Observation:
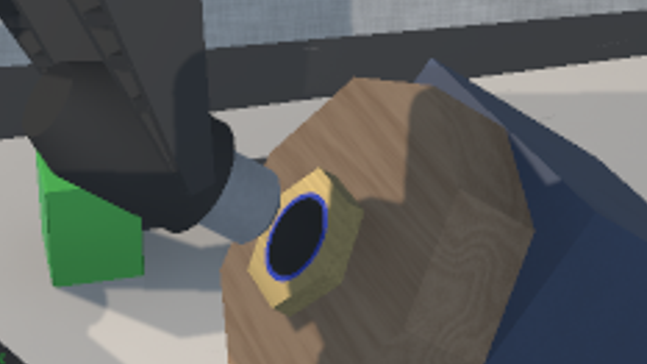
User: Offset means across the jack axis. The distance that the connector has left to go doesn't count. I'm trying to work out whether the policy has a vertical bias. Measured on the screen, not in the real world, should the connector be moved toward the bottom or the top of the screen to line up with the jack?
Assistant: Bottom
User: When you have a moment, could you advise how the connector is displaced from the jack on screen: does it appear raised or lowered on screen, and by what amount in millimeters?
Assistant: Raised, 1.2 mm
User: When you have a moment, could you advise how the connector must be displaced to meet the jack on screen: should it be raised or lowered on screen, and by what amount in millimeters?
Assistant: Lowered, 1.2 mm
